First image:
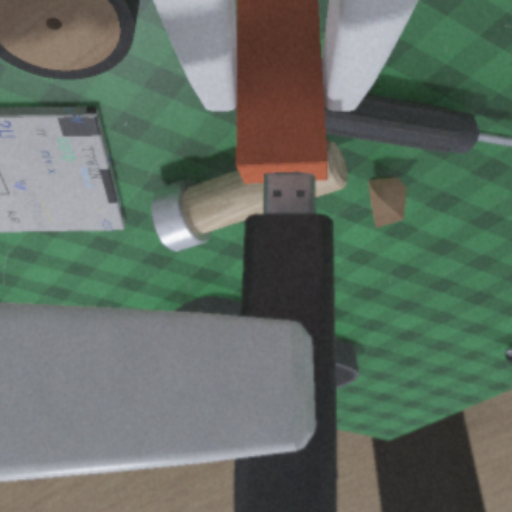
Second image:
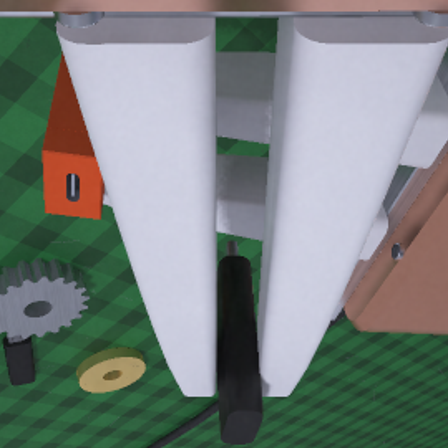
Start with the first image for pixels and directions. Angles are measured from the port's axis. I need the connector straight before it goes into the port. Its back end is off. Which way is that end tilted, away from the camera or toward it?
Toward the camera.
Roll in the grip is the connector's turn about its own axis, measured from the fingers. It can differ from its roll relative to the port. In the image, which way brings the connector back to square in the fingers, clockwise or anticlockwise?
anticlockwise
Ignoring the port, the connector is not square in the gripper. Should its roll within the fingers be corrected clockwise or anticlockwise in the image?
Anticlockwise
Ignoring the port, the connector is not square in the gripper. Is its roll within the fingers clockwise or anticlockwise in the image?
Clockwise
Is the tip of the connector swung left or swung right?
It's swung right.
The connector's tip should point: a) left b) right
a
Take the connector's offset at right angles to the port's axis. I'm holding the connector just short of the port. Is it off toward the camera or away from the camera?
It's off toward the camera.
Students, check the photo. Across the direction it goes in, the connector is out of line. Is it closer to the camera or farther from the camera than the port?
Closer
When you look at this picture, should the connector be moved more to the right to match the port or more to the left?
left
